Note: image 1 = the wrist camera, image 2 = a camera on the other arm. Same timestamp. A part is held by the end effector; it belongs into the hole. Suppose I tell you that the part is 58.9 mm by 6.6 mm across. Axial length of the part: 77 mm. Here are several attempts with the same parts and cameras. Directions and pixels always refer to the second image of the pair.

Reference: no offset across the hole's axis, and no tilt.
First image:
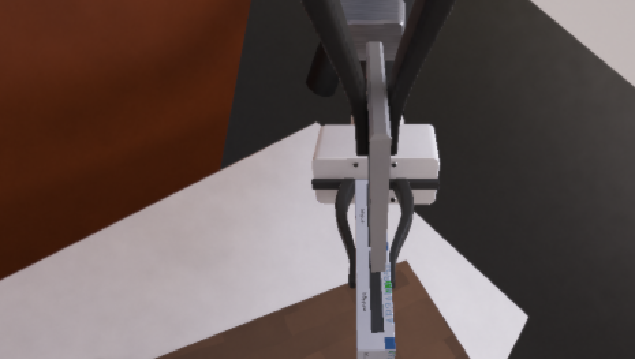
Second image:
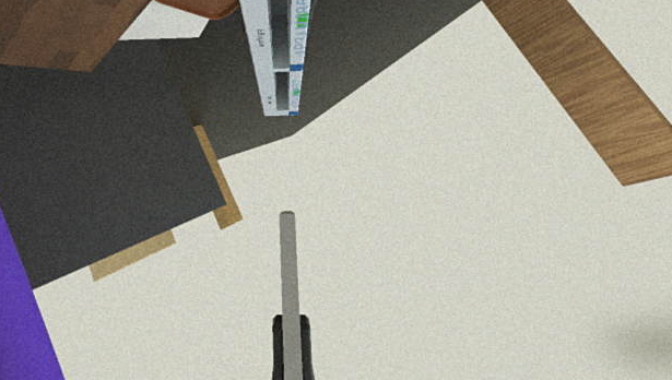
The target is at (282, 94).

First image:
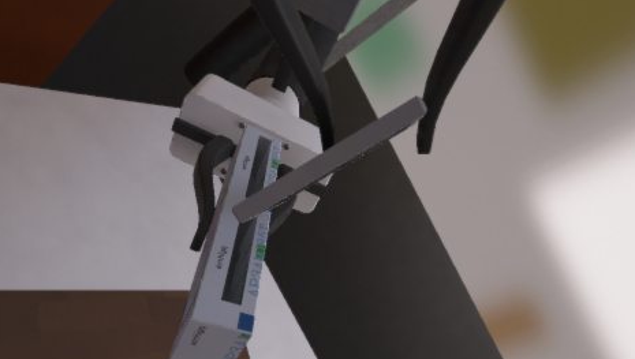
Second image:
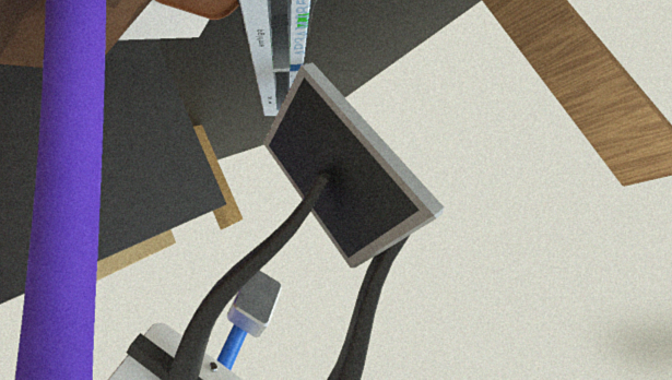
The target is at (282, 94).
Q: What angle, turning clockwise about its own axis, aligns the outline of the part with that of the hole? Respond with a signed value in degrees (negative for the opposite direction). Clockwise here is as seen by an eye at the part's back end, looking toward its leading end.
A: -27
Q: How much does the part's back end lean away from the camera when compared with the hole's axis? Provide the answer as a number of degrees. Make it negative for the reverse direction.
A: -11

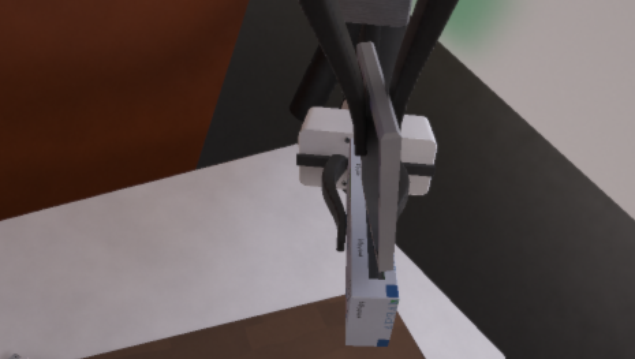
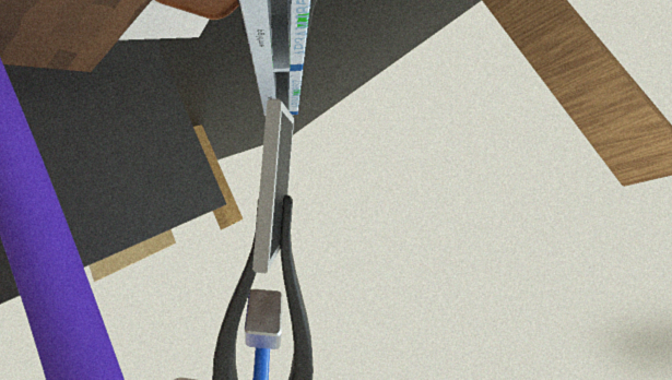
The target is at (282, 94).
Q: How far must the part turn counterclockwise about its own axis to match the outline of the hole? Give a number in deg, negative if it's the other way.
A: -7
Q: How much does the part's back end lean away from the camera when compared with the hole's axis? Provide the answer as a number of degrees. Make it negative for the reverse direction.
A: 9

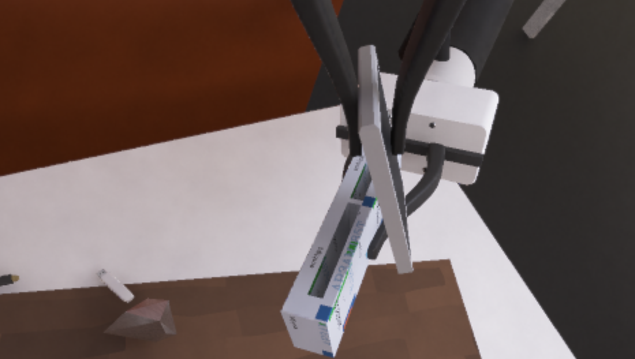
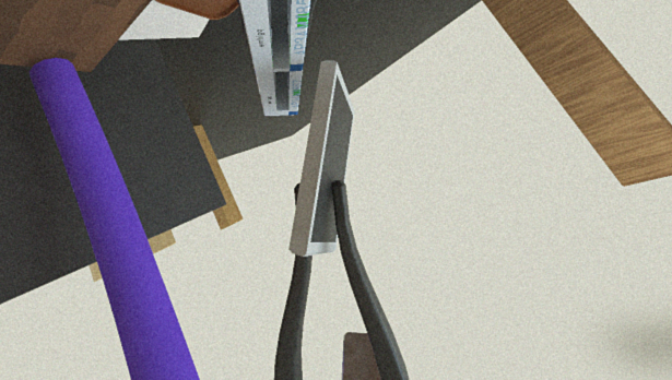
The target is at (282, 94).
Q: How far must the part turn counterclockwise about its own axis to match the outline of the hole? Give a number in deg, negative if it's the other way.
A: -18

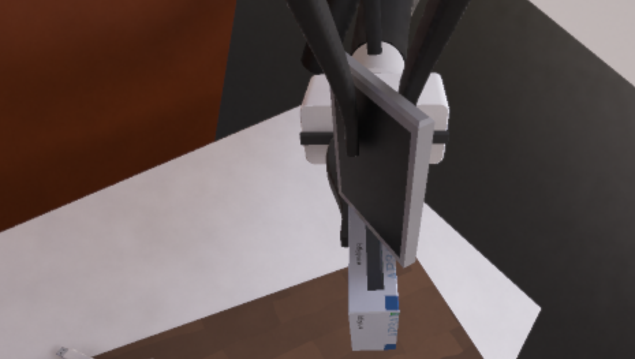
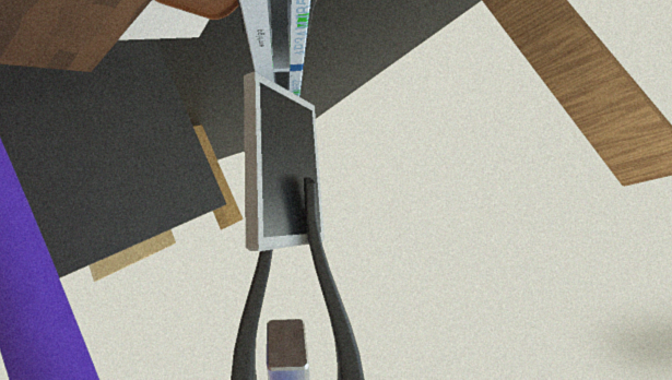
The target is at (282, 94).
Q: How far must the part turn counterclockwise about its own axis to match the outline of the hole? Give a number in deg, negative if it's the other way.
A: -31
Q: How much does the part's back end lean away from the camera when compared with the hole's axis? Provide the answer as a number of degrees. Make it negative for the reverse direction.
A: -1
